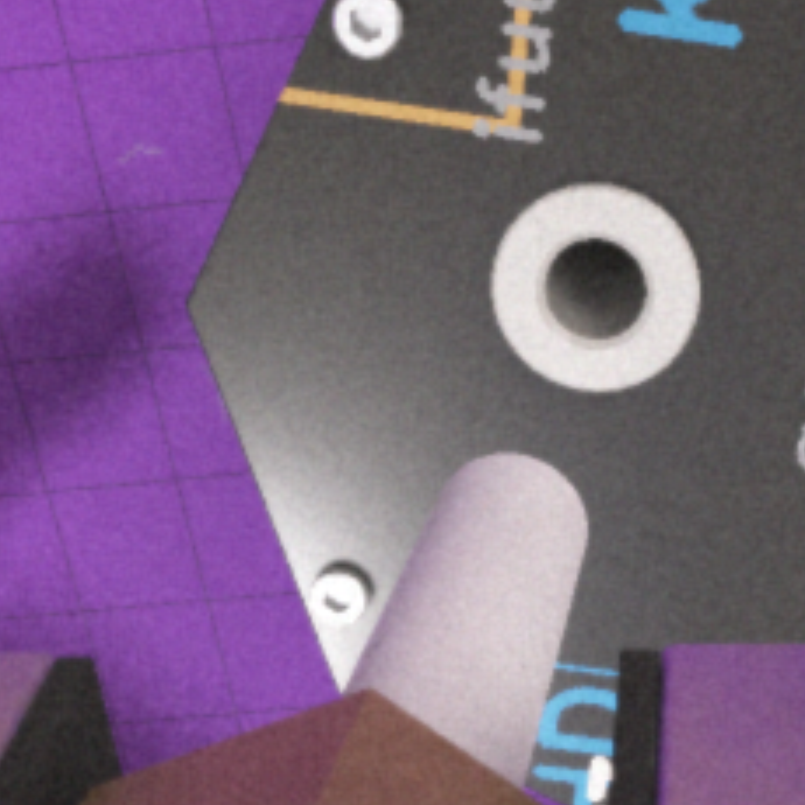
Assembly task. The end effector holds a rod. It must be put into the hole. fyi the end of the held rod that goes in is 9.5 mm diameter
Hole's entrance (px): [595, 292]
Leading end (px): [510, 527]
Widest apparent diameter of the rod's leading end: 155 px
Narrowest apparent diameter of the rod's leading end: 142 px
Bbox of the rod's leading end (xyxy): [434, 453, 587, 597]
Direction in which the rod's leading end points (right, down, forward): [0.04, -0.44, 0.90]
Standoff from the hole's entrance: 7.0 cm
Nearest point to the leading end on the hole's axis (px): [514, 590]
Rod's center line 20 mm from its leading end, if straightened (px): [467, 673]
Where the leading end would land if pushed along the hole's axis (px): [593, 248]
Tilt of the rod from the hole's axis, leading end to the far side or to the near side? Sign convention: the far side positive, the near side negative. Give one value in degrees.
1
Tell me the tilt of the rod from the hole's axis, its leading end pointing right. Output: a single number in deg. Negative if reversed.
1
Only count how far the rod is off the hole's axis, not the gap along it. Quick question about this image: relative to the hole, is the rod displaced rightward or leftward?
It's displaced leftward.
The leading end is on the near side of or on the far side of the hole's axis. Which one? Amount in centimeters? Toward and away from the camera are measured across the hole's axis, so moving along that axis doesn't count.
0.4 cm to the near side
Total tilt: 2 deg
